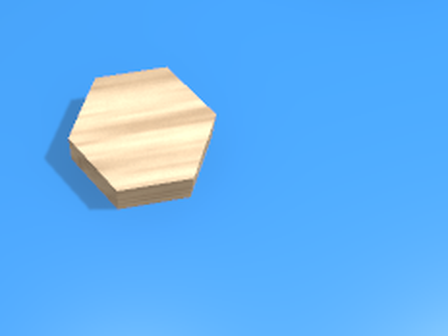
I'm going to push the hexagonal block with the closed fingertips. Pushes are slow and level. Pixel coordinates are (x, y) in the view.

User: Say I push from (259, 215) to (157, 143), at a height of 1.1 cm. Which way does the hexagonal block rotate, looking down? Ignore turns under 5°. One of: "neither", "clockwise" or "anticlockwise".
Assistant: neither
